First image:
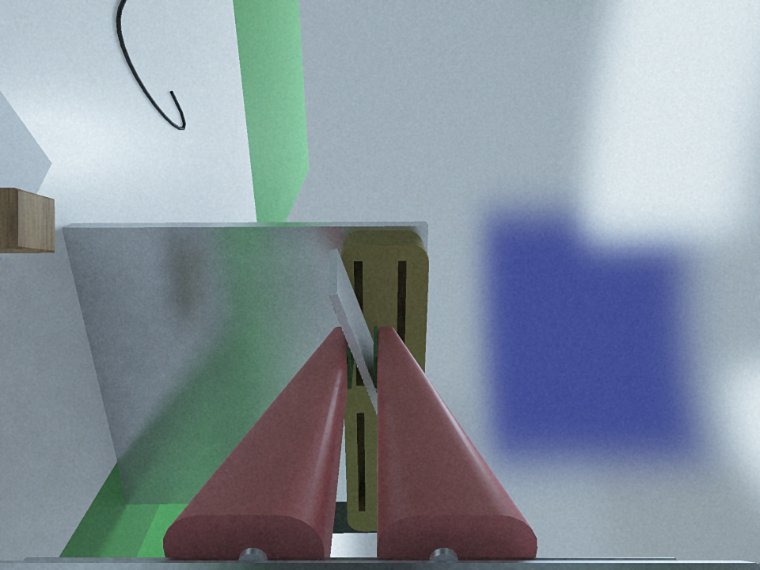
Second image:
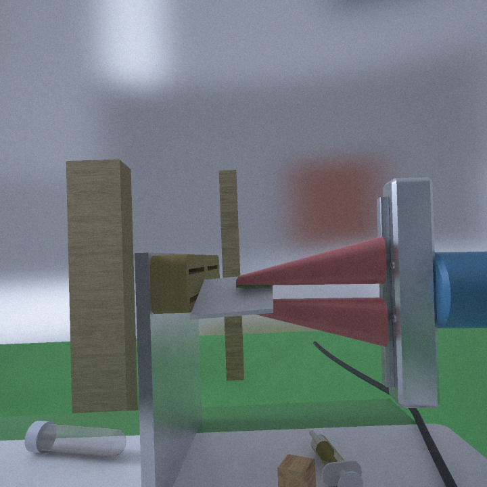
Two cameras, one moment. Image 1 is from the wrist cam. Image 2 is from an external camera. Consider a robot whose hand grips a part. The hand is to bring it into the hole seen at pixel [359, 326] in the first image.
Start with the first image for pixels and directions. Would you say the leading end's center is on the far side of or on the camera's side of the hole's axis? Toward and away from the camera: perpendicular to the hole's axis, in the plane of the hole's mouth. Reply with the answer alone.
camera's side
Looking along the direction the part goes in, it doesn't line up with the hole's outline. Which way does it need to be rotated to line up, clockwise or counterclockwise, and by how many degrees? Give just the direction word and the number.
clockwise 18.8
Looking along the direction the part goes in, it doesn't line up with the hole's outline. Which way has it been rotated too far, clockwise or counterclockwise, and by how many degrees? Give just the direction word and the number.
counterclockwise 18.8
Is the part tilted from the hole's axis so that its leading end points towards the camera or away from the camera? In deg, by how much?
1.5 degrees away
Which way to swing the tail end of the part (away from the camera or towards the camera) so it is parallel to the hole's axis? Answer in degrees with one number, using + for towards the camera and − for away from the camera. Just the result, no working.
-1.5
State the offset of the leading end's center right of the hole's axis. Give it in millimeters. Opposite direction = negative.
-1
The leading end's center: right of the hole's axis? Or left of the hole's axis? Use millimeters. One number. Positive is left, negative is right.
1
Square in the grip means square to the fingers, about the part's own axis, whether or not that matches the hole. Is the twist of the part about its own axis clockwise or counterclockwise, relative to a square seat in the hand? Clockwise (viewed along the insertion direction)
counterclockwise
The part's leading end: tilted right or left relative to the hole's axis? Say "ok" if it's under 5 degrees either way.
ok
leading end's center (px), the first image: x=358, y=312
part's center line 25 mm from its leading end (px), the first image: x=360, y=338
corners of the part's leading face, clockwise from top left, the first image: x=330, y=250, x=337, y=248, x=383, y=368, x=377, y=370
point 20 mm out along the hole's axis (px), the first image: x=358, y=348
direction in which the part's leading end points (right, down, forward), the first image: [-0.08, -0.34, 0.94]
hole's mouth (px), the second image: x=198, y=296
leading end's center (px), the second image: x=198, y=297
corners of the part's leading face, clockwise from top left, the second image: x=204, y=279, x=204, y=283, x=190, y=319, x=189, y=315
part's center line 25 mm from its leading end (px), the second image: x=234, y=294
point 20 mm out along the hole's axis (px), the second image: x=226, y=295
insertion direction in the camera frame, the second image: [-1.00, 0.04, 0.07]
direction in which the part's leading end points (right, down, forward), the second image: [-0.99, 0.10, 0.09]
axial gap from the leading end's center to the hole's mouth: 1 mm
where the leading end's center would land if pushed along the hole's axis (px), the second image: x=196, y=297
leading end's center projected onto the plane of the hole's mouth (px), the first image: x=358, y=311
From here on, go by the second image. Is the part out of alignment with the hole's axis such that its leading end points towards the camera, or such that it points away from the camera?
away
